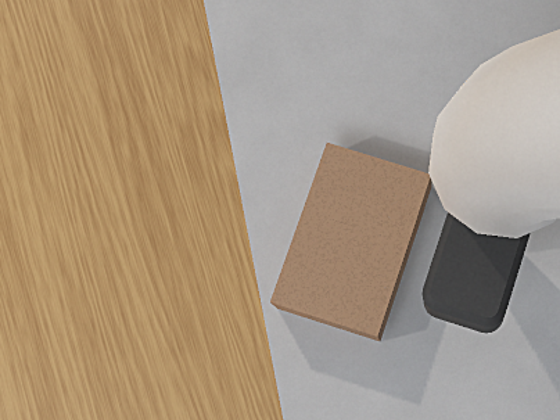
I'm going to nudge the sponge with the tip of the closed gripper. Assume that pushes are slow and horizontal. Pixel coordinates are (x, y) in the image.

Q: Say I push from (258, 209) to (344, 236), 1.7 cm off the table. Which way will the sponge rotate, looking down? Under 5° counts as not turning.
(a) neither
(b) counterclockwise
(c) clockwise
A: a
